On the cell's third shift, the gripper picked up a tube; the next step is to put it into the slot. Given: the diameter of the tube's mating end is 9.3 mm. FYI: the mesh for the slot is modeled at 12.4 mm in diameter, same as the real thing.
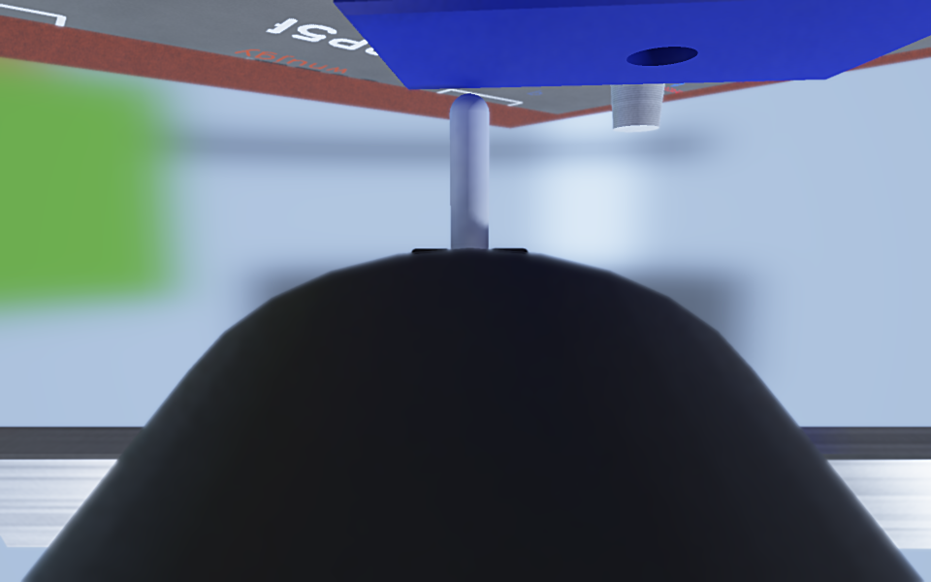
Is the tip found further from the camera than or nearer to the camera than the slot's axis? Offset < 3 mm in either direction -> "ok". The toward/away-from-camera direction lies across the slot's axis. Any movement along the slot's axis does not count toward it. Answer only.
further
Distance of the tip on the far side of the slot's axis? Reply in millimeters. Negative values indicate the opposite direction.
+19.8
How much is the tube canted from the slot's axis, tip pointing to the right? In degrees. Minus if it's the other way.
0
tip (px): [469, 94]
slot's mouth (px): [661, 56]
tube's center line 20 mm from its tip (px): [469, 182]
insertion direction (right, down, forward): [0.00, -0.99, -0.14]
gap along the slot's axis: 1.1 mm
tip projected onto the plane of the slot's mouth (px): [469, 89]
